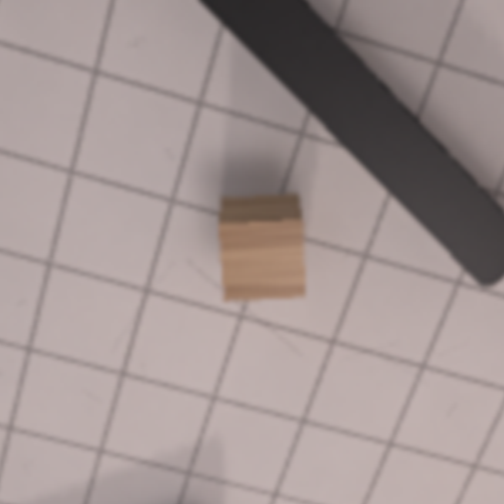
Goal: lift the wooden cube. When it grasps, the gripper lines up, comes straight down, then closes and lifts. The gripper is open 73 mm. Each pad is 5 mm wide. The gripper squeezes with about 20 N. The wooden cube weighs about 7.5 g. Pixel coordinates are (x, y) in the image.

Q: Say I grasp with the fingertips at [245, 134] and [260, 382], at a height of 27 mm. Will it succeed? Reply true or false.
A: false
